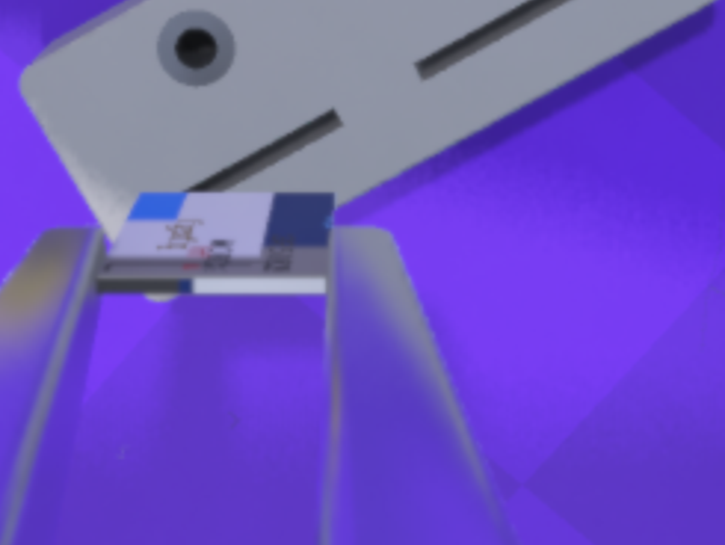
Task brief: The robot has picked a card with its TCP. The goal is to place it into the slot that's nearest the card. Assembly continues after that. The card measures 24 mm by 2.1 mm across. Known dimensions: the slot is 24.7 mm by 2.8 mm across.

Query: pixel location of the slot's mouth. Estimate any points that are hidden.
[261, 159]

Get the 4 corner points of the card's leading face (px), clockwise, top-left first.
[140, 192], [335, 192], [335, 208], [140, 208]

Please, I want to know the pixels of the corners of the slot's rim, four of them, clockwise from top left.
[180, 193], [333, 108], [343, 125], [190, 210]

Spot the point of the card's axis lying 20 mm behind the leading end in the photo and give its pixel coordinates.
[222, 250]

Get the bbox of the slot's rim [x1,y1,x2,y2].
[180, 108, 343, 210]

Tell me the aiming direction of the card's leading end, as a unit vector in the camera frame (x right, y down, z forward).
[0.00, -0.09, 1.00]

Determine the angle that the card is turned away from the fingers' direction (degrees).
22.3

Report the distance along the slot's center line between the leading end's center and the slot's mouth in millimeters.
26 mm

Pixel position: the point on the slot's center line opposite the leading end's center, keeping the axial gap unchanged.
[247, 218]

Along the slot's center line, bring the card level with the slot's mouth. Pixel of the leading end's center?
[253, 144]

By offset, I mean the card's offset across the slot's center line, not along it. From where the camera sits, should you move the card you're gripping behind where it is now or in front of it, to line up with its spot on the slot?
Behind

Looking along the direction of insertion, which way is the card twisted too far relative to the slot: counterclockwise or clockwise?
clockwise

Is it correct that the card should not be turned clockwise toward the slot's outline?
Yes

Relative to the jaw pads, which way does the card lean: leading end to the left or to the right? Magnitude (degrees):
0.2° left

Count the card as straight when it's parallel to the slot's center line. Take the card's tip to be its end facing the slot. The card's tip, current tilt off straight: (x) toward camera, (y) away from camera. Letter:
y

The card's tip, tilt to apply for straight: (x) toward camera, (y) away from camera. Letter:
x
